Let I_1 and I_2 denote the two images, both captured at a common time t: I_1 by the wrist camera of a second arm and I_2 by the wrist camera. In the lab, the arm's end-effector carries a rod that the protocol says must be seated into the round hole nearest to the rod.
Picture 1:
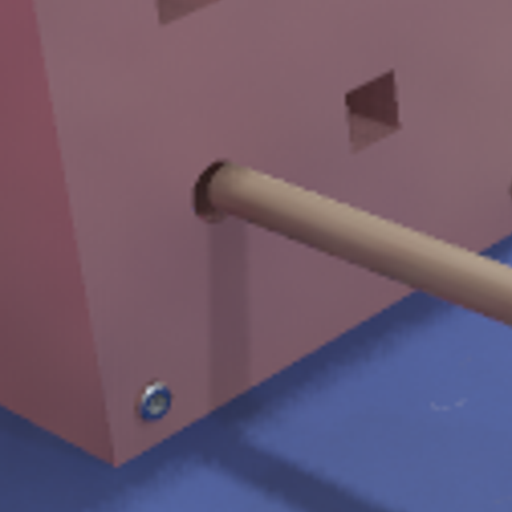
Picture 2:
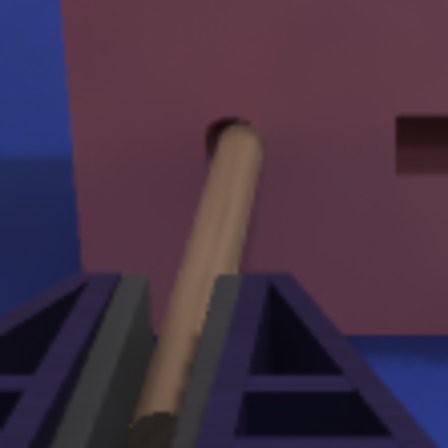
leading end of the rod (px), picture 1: (227, 187)
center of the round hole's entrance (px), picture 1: (217, 192)
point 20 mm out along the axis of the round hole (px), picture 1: (349, 245)
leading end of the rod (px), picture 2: (241, 145)
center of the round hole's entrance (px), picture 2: (230, 145)
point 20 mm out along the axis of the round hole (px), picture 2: (211, 210)
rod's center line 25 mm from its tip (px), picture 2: (219, 228)
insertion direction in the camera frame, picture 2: [-0.02, -0.36, 0.93]
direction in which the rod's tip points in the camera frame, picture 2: [-0.02, -0.35, 0.93]
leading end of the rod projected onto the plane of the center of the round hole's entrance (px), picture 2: (241, 144)
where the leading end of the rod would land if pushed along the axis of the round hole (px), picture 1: (226, 187)

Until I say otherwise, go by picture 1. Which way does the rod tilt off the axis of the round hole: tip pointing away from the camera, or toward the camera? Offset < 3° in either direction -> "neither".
neither

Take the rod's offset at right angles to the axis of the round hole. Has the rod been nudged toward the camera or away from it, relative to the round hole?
Away from it

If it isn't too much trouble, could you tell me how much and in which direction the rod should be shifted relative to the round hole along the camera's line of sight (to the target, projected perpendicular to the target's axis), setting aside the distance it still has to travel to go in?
1.0 mm toward the camera

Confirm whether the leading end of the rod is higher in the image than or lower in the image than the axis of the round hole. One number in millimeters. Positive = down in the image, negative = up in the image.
-0.8

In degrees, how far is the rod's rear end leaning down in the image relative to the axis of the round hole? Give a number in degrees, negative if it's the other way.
-0.5

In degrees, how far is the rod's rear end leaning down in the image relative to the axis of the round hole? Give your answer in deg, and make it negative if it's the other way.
-0.5

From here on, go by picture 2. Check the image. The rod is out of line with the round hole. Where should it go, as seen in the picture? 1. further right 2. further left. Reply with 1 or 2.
2

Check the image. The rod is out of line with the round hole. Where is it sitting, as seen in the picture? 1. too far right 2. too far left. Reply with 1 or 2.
1
